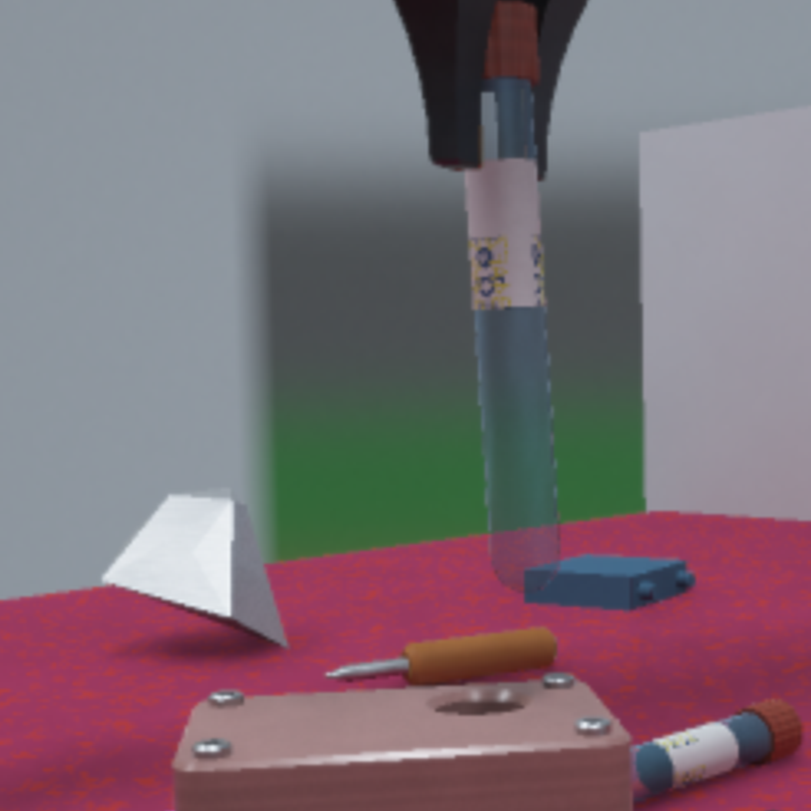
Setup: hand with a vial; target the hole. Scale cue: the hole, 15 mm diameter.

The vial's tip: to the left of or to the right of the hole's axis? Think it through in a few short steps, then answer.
Tip at [527, 591], hole at [479, 702]
Gap along the axis ≈ 17.9 mm
Pushed straight in, it lands at [530, 700]
Its miss has a component of 51.0 px to the right
Scale that way ≈ 6.14 px/mm
Offset = 51.0 / 6.14 = 8.3 mm
Answer: Right

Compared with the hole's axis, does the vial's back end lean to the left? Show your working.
Tip at [527, 591]
50 mm back along its center line: [507, 283]
If it were straight, that would be at [521, 282]
The difference has a component of 13.4 px to the left
At about 6.22 px/mm, that's 13.4 / 6.22 = 2.2 mm
Its back end leans asin(2.2 / 50) = 3° that way, so its tip points to the right
Answer: Yes

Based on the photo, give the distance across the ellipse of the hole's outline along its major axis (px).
92 px

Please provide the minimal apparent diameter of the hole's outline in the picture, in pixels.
21 px

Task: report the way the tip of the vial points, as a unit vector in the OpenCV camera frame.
[0.06, 1.00, 0.06]

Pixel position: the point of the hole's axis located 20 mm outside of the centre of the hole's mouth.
[476, 580]
